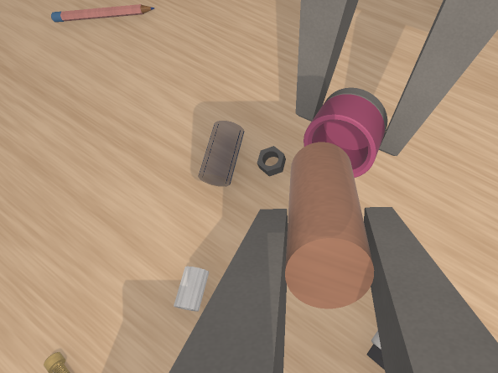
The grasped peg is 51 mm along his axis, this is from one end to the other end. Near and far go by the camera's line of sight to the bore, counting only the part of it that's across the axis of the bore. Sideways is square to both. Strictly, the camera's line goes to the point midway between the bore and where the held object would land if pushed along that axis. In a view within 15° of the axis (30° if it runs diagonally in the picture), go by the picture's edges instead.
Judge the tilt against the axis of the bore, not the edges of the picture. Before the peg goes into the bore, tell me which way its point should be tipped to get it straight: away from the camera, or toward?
Toward
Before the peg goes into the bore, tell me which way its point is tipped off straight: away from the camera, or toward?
Away
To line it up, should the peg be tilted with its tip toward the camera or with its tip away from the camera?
Tilt it 15° with its tip toward the camera.
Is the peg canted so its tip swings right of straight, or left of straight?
Left
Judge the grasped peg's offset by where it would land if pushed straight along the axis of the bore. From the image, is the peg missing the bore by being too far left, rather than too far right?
Yes
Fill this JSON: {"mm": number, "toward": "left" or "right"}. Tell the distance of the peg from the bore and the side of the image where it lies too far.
{"mm": 1.8, "toward": "left"}
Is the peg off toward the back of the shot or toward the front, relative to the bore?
Toward the back
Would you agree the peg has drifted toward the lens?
No
